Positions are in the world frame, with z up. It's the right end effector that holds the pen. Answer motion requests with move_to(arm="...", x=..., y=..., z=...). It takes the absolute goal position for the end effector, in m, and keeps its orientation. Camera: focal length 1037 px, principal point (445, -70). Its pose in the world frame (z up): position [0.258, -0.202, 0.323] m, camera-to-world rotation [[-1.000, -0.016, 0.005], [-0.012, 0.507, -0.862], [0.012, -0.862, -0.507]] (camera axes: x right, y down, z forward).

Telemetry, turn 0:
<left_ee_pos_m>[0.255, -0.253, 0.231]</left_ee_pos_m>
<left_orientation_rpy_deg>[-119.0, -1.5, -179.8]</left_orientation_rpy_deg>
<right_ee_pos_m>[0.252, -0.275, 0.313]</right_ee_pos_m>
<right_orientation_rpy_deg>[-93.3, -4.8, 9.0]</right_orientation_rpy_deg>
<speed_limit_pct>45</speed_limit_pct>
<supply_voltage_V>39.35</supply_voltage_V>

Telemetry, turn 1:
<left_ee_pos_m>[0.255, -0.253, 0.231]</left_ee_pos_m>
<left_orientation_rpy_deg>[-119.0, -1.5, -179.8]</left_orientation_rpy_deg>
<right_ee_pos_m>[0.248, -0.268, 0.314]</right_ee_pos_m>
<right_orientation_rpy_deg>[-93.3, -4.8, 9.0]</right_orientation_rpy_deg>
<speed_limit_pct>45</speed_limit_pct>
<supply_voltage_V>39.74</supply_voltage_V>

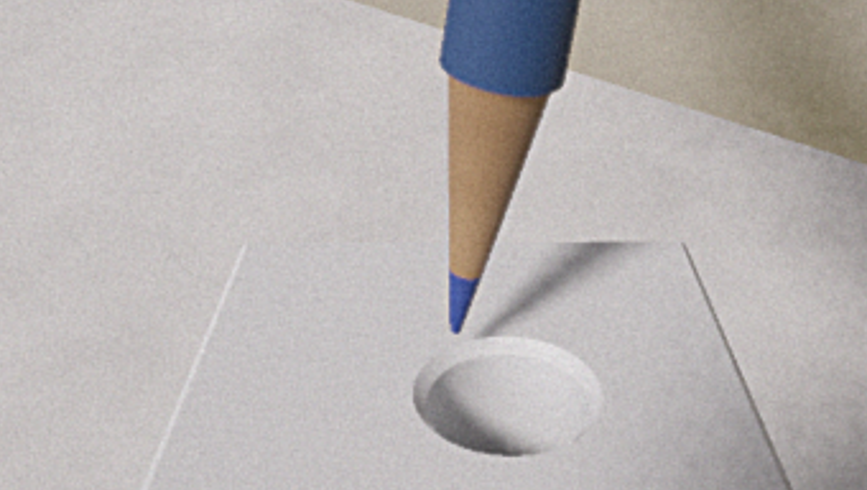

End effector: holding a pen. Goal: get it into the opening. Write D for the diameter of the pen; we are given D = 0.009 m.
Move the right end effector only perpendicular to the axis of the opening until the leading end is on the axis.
move_to(arm="right", x=0.244, y=-0.265, z=0.315)
